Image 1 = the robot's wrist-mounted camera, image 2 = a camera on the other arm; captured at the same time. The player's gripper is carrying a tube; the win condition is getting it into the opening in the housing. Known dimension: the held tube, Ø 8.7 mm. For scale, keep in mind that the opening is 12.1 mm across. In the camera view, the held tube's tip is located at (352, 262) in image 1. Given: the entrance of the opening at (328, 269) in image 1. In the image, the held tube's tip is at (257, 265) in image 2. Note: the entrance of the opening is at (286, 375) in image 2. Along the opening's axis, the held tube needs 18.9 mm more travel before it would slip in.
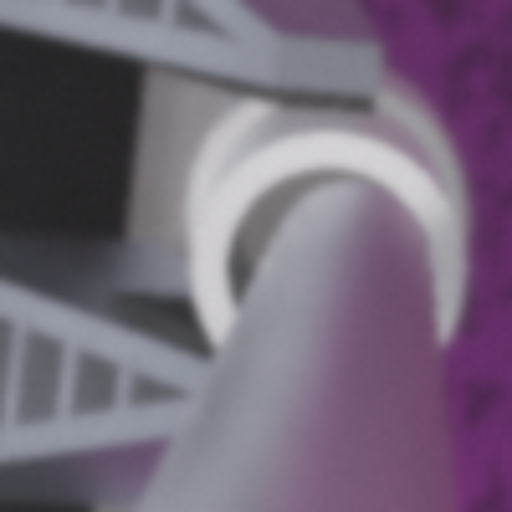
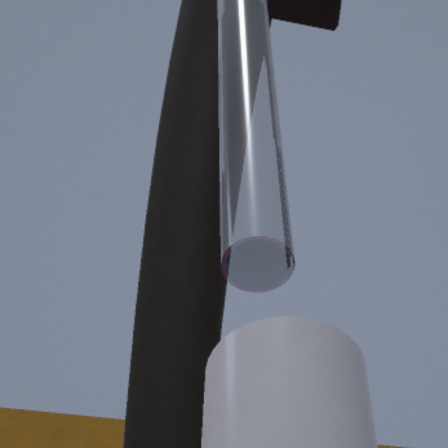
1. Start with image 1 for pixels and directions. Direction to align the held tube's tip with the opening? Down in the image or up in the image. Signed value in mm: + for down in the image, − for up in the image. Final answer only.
+2.6
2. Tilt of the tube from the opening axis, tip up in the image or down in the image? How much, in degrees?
down, 2°
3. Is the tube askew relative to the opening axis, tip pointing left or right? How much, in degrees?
right, 1°
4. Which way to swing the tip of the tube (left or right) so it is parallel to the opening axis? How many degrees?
left, 1°
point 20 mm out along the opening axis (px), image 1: (329, 314)
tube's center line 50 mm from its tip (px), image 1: (333, 363)
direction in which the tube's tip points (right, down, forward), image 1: [0.07, 0.06, 1.00]
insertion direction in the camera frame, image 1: [0.05, 0.03, 1.00]
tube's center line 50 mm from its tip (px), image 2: (245, 61)
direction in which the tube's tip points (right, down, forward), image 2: [0.03, 0.66, -0.75]
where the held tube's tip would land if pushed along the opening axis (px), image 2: (258, 383)
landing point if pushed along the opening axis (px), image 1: (349, 224)
